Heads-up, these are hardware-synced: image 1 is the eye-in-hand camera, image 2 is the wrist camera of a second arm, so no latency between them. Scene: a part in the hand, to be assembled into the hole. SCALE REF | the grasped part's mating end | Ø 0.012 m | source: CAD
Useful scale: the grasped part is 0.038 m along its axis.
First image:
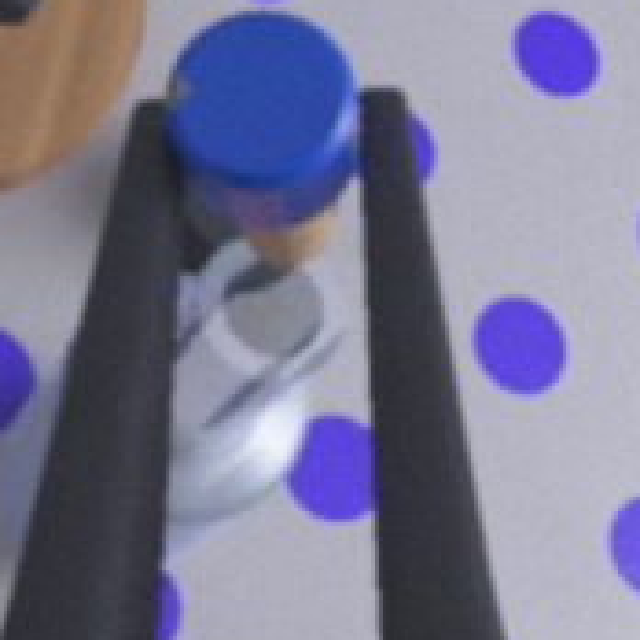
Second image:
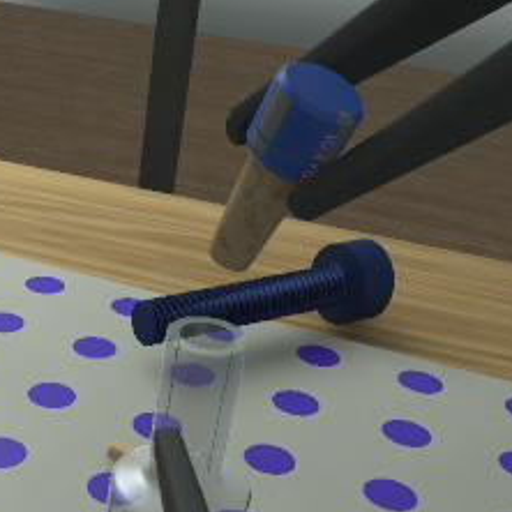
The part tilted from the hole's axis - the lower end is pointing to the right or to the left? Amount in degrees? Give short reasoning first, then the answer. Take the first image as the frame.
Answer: Lower end at [288, 224]
30 mm back along its center line: [266, 125]
If it were straight, that would be at [384, 114]
The difference has a component of 111.3 px to the left
At about 10.47 px/mm, that's 111.3 / 10.47 = 10.6 mm
Its rear end leans asin(10.6 / 30) = 21° that way, so its lower end points to the right
Answer: 21° right

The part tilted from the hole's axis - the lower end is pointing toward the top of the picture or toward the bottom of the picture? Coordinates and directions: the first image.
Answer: Up

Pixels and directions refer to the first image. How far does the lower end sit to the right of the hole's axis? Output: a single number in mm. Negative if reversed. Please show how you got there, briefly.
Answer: Lower end at [288, 224], hole at [273, 306]
Gap along the axis ≈ 21.2 mm
Pushed straight in, it lands at [235, 285]
Its miss has a component of 39.0 px to the left
Scale that way ≈ 8.19 px/mm
Offset = 39.0 / 8.19 = 4.8 mm
Answer: -4.8

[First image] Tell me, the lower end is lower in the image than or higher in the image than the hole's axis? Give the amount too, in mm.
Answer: 2.1 mm higher
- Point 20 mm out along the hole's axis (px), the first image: [326, 252]
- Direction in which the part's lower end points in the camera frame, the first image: [0.00, 0.29, 0.96]
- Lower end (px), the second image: [229, 255]
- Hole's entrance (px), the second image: [207, 335]
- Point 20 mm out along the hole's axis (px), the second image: [222, 250]
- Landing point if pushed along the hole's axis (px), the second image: [212, 347]

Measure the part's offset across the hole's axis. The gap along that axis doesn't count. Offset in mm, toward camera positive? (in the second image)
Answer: 5.0 mm

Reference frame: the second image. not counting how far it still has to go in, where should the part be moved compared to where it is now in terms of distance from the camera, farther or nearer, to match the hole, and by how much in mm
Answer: farther, 5.0 mm
